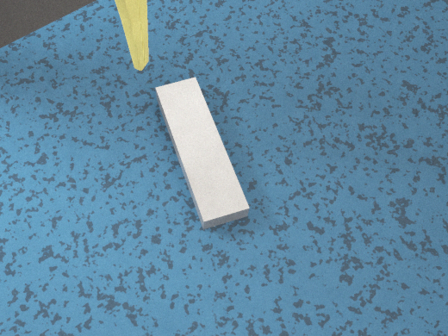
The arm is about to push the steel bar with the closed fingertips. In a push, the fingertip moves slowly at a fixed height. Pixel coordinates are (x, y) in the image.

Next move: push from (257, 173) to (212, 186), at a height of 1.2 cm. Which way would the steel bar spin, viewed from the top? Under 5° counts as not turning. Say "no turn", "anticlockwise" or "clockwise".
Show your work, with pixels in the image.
In the image, it goes mostly left.
The center of mass is at (199, 148).
The push's line passes below the center of mass.
Pushing left, below the center of mass, turns it clockwise.
Answer: clockwise
